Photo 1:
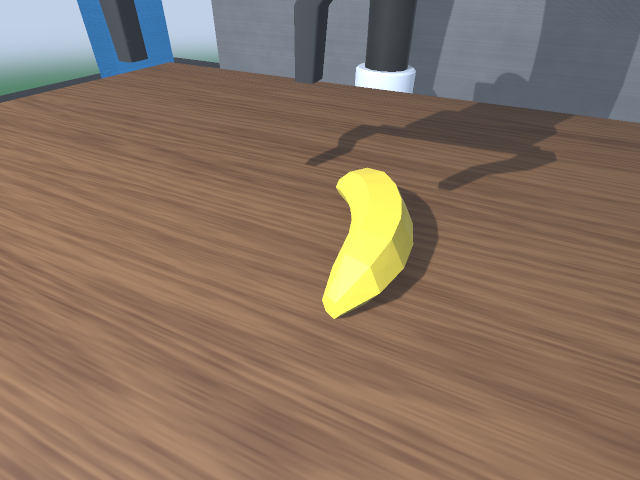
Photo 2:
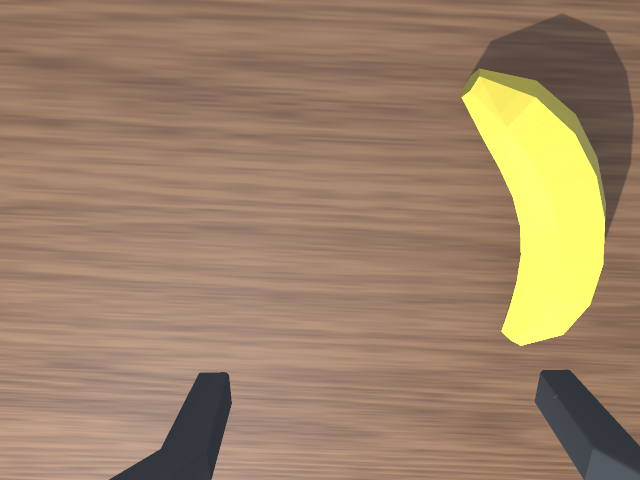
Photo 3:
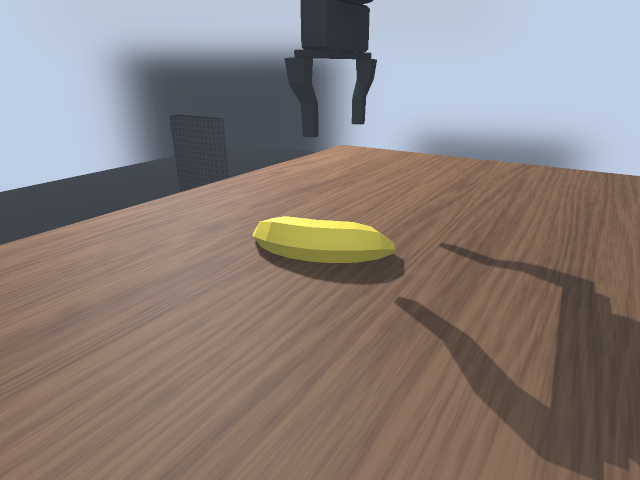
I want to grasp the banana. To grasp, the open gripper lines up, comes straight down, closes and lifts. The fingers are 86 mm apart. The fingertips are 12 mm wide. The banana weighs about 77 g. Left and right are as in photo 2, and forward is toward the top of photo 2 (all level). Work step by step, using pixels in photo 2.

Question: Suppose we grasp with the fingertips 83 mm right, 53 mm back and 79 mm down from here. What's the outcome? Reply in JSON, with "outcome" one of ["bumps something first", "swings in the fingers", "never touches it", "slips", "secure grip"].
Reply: Open fingertips: (440, 371) and (619, 369)
Their height above the table: 15 mm
Way in: clear.
Between the pads: nothing. They close 10 mm to the side of it.
Answer: {"outcome": "never touches it"}
